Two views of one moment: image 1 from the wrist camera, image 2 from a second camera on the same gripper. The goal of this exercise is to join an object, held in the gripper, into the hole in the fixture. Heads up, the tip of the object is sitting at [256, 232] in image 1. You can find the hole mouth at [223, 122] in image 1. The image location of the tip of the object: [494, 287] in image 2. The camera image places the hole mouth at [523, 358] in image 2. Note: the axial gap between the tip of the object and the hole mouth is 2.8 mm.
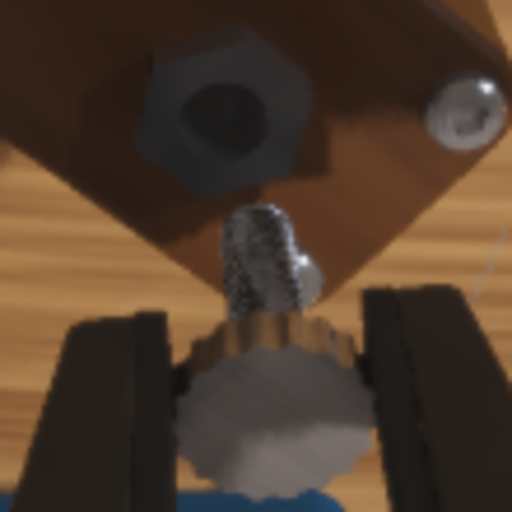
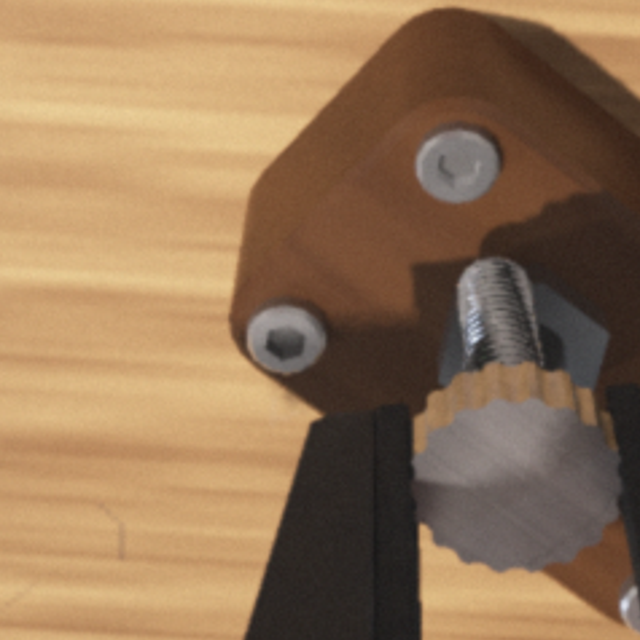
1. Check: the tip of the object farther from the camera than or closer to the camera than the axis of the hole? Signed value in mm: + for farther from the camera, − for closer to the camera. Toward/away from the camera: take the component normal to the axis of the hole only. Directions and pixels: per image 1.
9.0
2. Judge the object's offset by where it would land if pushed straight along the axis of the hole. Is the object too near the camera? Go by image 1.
No
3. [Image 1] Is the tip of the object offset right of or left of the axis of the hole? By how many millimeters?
Right, 1.9 mm
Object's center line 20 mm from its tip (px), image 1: [271, 386]
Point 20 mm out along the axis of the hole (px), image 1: [234, 265]
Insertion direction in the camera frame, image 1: [0.04, -0.36, 0.93]
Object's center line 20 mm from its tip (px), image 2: [511, 446]
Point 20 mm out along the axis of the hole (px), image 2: [544, 520]
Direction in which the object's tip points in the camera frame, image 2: [0.04, -0.36, 0.93]
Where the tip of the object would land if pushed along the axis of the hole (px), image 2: [492, 268]
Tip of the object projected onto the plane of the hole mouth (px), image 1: [254, 213]
